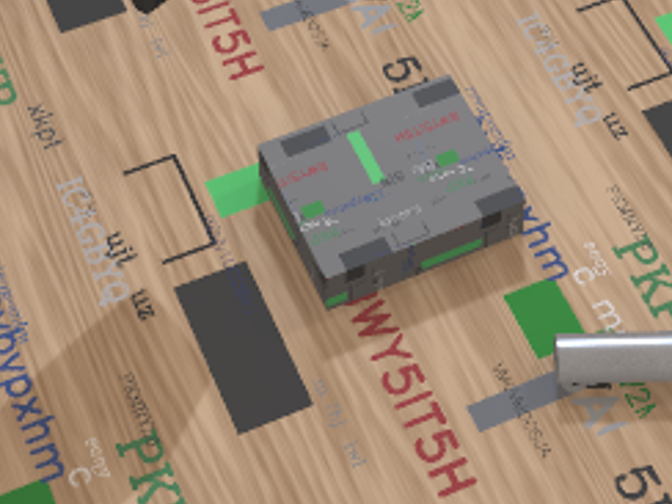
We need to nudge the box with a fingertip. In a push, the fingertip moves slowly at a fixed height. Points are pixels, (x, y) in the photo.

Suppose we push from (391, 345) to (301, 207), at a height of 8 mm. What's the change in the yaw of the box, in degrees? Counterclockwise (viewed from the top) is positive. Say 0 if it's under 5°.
-47
